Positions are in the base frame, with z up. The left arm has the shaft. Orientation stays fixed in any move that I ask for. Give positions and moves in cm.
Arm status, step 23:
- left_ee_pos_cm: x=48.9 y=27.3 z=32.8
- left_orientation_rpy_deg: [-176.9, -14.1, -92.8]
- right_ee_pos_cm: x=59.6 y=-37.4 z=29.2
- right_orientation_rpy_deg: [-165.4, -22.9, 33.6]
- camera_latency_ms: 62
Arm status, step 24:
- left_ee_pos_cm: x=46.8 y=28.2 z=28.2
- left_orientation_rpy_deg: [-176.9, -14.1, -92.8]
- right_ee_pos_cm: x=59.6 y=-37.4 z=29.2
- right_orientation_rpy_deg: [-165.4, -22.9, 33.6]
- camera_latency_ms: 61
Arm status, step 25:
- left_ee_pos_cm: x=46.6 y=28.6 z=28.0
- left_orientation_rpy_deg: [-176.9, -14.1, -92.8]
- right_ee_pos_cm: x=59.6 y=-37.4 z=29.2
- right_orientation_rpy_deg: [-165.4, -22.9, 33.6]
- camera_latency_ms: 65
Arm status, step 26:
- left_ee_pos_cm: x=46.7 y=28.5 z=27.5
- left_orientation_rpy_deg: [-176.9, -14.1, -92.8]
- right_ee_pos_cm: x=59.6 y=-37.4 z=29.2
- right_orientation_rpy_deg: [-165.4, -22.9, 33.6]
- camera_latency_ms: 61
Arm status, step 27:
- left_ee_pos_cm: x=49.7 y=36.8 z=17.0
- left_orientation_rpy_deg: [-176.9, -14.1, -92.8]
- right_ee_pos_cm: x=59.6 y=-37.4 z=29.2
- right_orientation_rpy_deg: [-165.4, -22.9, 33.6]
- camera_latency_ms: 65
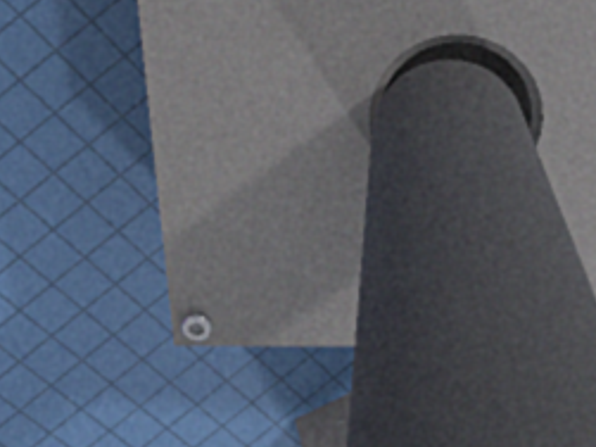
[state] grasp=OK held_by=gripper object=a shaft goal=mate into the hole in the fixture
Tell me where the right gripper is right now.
x=59.6 y=-37.4 z=29.2
